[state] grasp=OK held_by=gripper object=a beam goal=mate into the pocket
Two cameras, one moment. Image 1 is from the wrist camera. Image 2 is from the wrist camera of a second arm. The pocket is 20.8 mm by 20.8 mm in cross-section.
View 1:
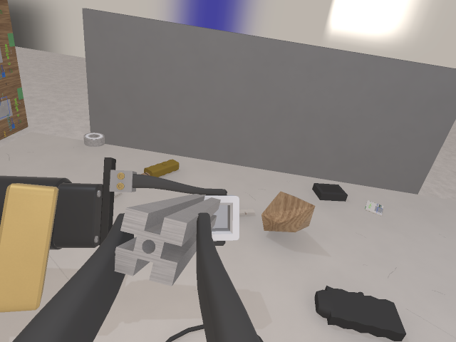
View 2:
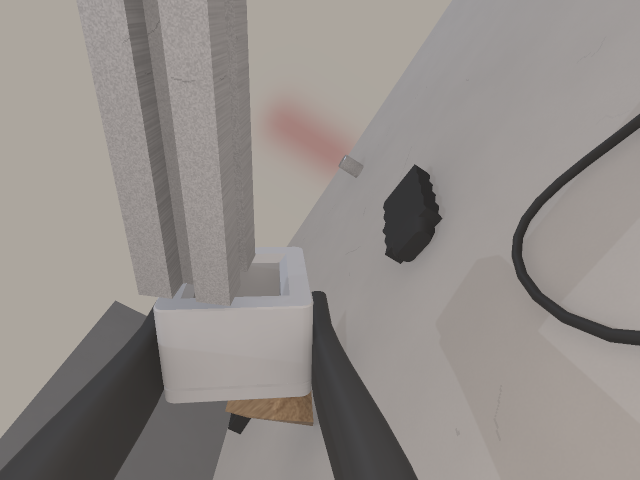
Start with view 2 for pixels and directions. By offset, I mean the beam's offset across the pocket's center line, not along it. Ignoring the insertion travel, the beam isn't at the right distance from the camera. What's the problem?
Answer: It's too close to the camera.
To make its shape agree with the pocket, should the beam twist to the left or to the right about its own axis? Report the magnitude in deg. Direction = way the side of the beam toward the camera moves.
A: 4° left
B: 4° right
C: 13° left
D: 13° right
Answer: D
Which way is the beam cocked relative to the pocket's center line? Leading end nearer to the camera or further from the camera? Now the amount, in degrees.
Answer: further, 9°
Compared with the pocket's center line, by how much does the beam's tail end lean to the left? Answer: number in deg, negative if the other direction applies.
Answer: 1
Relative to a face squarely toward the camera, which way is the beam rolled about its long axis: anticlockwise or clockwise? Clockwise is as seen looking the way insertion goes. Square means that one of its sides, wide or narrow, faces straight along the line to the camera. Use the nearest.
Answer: clockwise
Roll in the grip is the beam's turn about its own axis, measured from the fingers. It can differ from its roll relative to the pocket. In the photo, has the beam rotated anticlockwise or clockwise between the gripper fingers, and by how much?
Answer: It has rotated 13° clockwise between the fingers.
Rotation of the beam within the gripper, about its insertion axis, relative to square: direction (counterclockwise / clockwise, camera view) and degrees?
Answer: clockwise, 13°
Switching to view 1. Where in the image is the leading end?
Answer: (205, 209)
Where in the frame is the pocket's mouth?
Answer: (217, 218)
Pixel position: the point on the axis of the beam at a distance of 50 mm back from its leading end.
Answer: (194, 216)
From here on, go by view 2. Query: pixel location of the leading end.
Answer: (201, 273)
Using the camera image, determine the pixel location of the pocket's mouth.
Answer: (239, 273)
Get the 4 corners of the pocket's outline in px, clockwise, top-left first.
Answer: (204, 257), (279, 256), (280, 291), (191, 294)
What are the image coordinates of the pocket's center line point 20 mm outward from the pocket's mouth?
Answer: (236, 198)
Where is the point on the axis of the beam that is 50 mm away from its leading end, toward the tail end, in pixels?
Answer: (174, 33)
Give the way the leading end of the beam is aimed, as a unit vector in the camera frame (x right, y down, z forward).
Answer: [-0.05, 0.86, 0.51]
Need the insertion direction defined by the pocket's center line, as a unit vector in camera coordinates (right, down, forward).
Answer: [-0.03, 0.93, 0.37]
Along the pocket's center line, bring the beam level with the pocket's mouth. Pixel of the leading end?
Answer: (203, 292)
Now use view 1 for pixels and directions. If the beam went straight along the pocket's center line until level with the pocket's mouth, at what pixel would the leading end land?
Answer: (205, 208)
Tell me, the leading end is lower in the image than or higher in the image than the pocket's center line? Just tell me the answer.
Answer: higher
